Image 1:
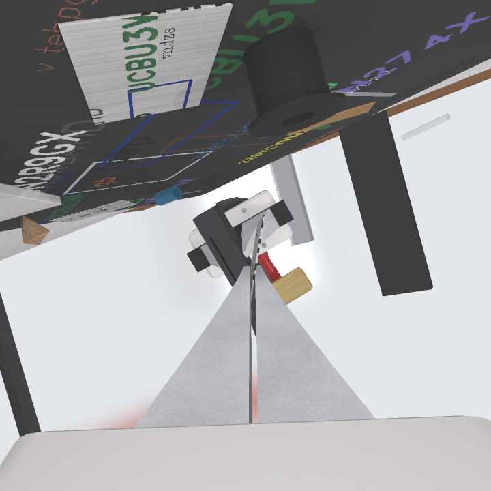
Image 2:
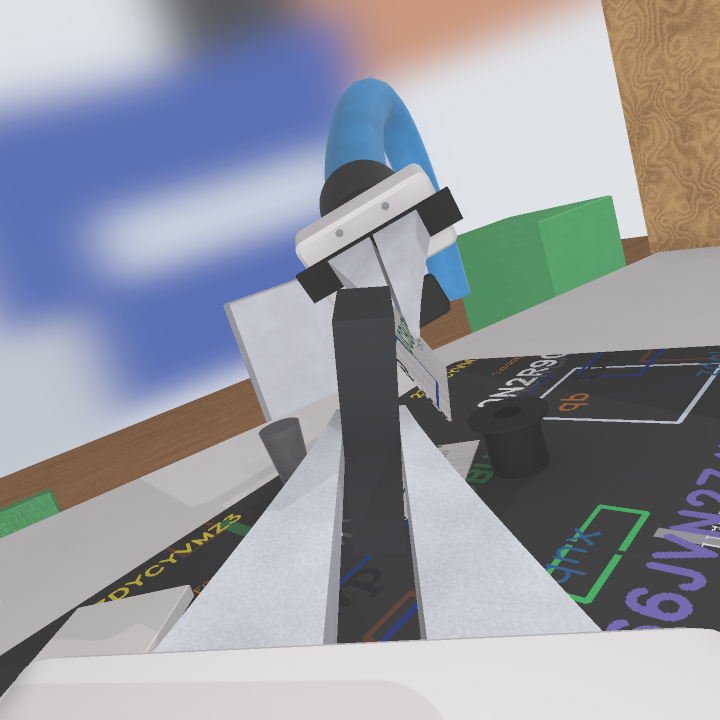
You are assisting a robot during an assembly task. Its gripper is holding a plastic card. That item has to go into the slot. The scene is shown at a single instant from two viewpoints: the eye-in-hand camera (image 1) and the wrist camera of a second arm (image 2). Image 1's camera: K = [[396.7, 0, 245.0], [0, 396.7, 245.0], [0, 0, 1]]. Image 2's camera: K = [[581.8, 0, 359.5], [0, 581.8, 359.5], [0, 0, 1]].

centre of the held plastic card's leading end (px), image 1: (251, 263)
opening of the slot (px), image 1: (229, 270)
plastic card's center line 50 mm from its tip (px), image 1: (253, 268)
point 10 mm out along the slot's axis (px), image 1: (229, 274)
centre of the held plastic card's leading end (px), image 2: (405, 371)
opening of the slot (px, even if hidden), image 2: (358, 390)
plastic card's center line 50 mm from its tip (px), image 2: (409, 343)
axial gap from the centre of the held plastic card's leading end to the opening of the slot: 14.0 mm
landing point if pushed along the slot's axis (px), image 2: (407, 386)
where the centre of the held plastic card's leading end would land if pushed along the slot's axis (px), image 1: (252, 259)

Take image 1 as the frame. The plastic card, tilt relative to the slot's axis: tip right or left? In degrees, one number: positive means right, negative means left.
-1

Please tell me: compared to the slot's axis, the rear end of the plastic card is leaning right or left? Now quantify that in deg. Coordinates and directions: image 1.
right, 1°

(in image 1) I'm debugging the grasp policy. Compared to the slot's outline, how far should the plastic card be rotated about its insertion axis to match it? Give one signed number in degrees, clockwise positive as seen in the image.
-38°

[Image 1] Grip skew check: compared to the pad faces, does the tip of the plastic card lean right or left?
left

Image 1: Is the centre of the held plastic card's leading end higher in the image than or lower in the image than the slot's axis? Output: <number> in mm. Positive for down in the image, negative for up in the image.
-8.6

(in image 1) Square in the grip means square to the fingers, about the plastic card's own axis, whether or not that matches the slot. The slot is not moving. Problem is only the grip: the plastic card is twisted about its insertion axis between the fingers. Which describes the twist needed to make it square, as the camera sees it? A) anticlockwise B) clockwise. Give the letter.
A

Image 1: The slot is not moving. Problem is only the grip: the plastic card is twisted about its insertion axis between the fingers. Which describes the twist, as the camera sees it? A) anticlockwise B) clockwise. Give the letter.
B

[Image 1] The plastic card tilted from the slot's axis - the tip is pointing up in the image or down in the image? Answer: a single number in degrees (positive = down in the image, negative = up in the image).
10

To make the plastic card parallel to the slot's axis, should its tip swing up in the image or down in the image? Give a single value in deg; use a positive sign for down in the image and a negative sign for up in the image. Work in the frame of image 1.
-10

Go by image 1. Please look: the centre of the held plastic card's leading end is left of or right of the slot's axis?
right
